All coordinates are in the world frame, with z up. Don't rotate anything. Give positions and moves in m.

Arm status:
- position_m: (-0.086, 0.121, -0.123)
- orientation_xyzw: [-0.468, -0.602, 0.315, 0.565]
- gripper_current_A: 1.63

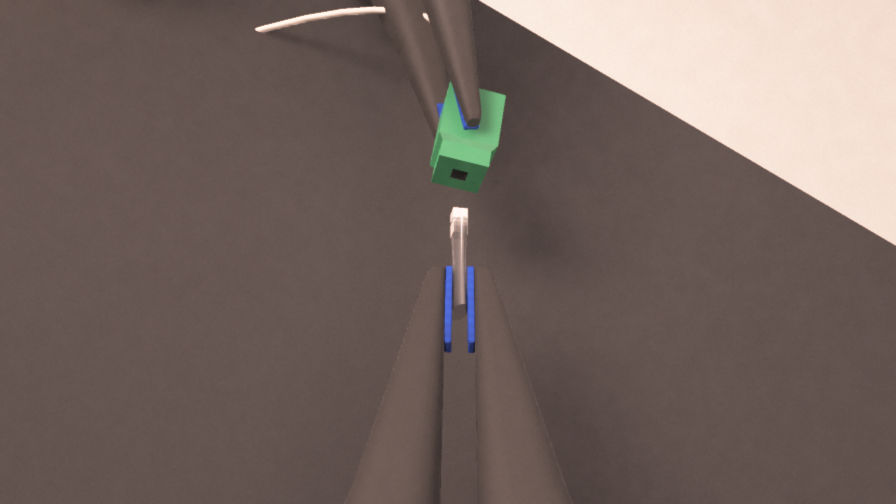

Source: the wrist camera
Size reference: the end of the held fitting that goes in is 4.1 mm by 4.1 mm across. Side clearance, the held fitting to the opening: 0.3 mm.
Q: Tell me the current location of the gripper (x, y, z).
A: (-0.086, 0.121, -0.123)
